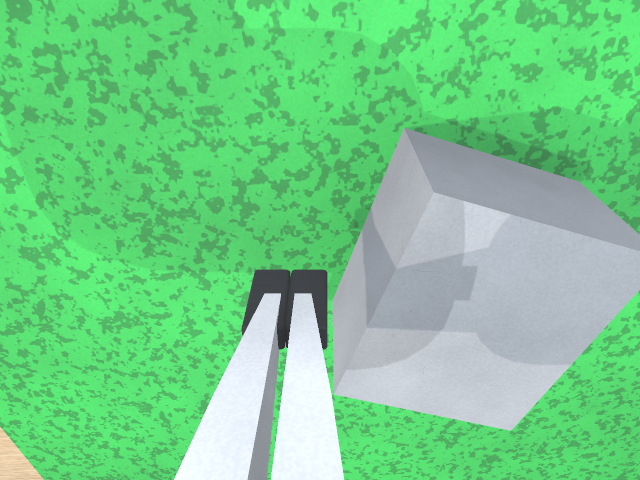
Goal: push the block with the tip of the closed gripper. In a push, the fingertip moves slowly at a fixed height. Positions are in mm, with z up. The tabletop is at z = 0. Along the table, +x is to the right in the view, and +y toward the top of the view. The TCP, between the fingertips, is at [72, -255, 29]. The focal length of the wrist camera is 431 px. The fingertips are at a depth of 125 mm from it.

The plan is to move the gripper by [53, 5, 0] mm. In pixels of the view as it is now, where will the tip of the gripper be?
[479, 267]

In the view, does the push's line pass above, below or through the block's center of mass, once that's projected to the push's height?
Above it

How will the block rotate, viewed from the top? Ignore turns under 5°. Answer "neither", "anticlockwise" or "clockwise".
clockwise
